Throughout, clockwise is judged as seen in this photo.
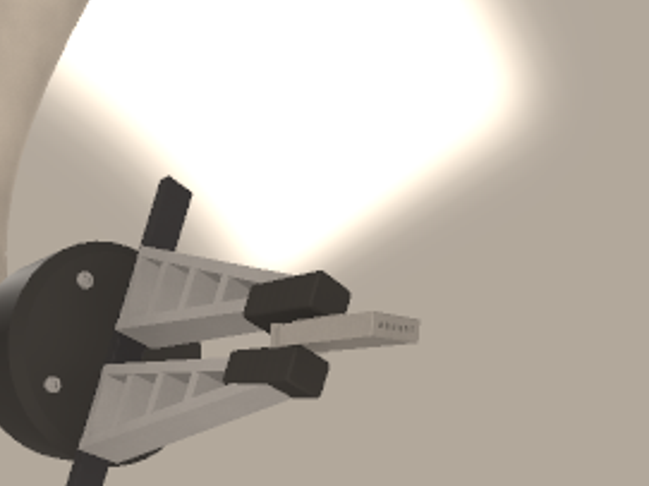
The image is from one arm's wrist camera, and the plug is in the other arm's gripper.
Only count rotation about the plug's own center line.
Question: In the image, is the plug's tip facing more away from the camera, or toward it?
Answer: toward
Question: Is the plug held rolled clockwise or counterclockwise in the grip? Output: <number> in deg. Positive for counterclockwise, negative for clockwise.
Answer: 19
